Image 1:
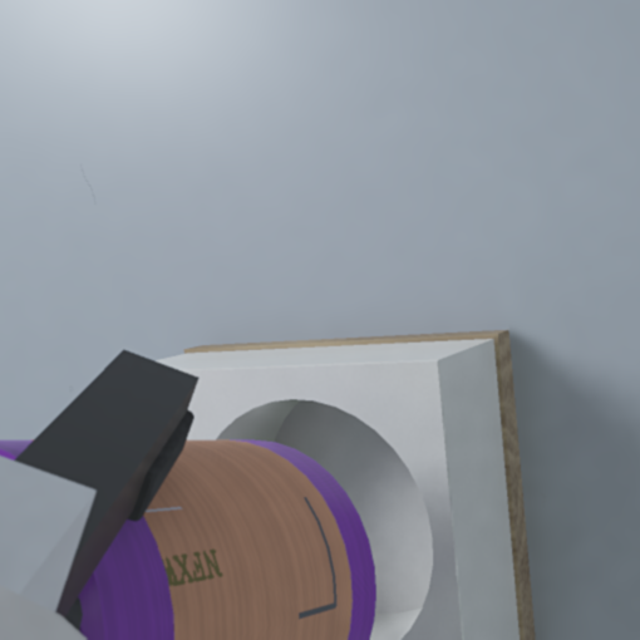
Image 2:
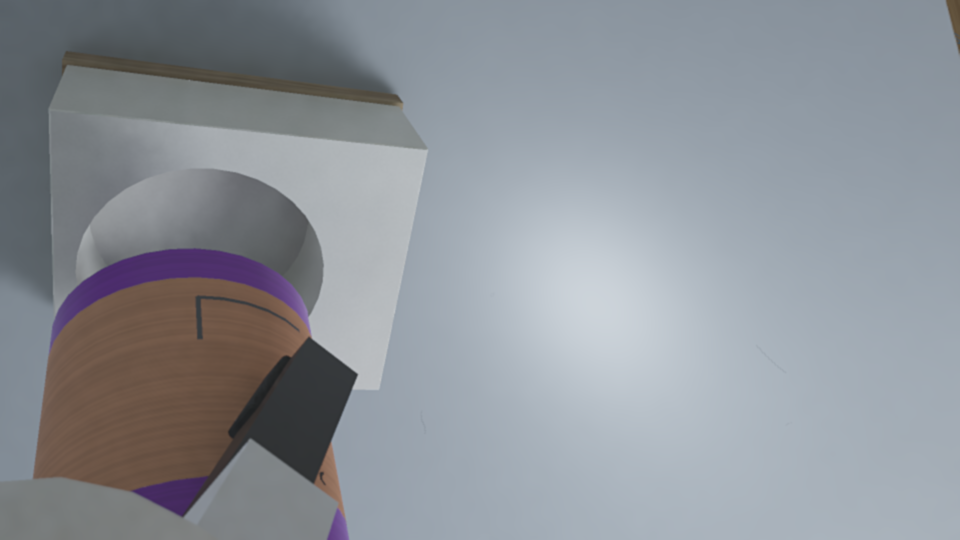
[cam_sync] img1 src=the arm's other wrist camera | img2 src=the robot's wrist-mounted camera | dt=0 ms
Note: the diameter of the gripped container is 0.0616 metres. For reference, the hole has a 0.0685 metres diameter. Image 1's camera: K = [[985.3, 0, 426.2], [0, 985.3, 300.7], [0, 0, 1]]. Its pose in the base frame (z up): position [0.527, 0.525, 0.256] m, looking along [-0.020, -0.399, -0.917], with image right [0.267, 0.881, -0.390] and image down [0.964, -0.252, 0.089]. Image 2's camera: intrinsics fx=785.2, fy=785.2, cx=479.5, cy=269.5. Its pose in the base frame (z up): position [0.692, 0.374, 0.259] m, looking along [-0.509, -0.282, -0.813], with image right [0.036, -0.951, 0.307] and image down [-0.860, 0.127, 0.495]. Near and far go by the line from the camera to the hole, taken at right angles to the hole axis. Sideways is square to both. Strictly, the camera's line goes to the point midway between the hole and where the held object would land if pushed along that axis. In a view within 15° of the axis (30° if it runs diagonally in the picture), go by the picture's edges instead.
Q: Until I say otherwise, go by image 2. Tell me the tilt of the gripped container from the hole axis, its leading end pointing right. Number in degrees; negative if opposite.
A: -1

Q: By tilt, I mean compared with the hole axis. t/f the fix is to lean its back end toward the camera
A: true

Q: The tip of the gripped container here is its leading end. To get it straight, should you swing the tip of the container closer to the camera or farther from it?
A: farther

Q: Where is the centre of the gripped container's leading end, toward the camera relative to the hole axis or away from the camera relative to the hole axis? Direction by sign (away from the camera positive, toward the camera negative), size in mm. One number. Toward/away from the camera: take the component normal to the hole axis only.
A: -1.2

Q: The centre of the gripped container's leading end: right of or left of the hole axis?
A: left

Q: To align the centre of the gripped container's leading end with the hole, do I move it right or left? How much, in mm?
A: right, 5.3 mm
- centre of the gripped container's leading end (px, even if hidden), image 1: [256, 583]
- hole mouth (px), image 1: [306, 535]
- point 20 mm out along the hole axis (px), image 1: [262, 561]
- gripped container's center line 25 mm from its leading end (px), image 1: [181, 599]
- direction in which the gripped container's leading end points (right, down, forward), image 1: [0.43, 0.13, 0.89]
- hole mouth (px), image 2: [206, 276]
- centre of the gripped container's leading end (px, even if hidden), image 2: [187, 333]
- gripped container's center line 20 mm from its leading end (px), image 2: [189, 393]
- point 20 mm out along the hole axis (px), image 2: [207, 313]
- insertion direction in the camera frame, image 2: [-0.31, -0.49, 0.81]
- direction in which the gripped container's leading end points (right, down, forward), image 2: [-0.28, -0.67, 0.68]
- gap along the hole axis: 30.9 mm
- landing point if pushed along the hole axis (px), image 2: [186, 273]
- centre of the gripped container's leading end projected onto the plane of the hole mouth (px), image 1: [325, 538]
